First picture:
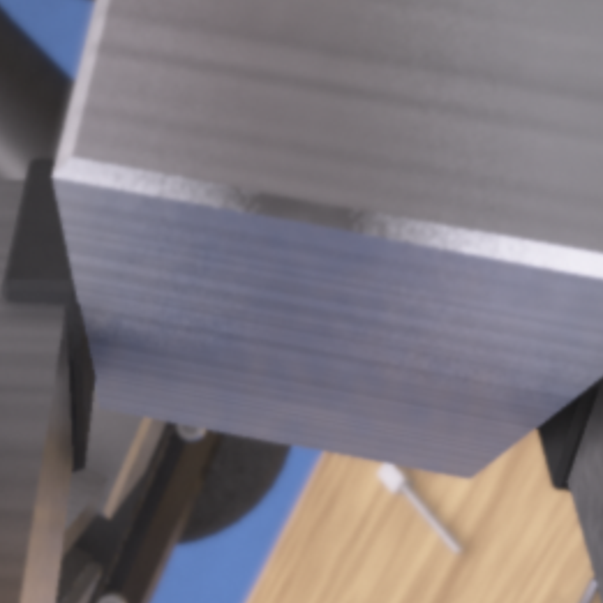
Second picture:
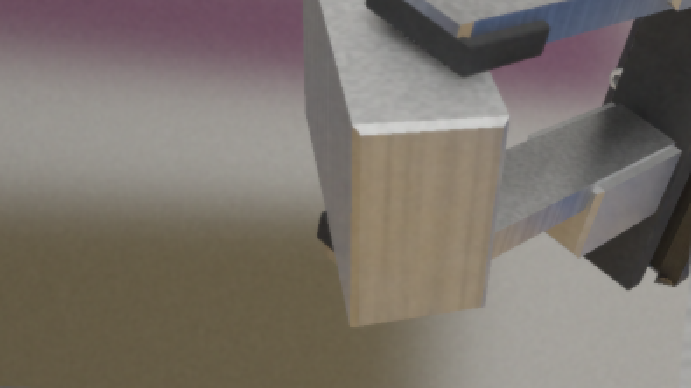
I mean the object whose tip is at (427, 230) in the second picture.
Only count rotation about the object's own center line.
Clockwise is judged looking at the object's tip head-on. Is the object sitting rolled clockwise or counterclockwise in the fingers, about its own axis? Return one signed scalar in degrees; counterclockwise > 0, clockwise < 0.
9
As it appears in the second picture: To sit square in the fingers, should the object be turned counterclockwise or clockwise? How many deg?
clockwise, 9 deg
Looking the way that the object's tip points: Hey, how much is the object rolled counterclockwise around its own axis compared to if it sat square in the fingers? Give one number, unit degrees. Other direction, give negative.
-9
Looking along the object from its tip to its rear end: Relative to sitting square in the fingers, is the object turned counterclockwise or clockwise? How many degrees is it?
counterclockwise, 9 deg
